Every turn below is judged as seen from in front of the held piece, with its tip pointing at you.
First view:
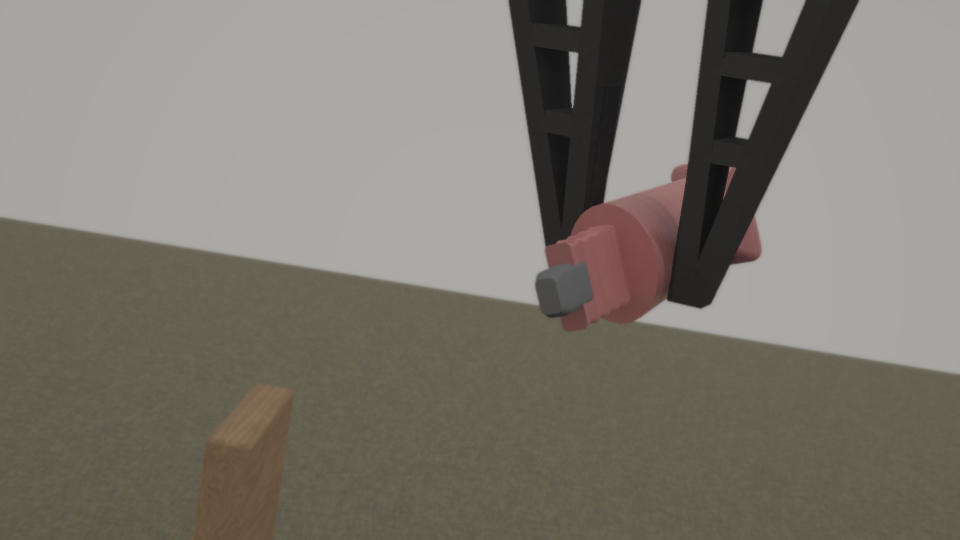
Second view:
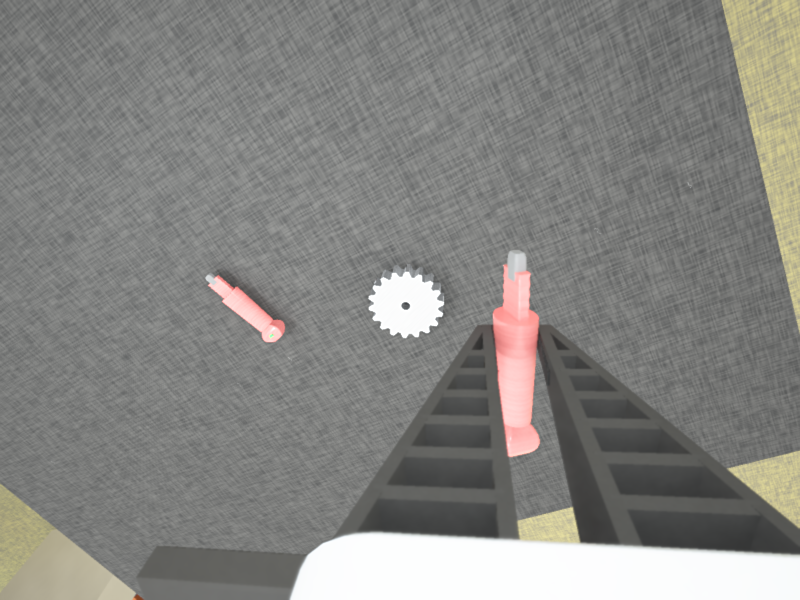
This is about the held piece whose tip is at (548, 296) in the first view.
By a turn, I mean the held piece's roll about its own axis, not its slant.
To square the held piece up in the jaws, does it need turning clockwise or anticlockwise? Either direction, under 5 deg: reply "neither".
Clockwise
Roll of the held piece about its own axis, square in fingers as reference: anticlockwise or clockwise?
Anticlockwise
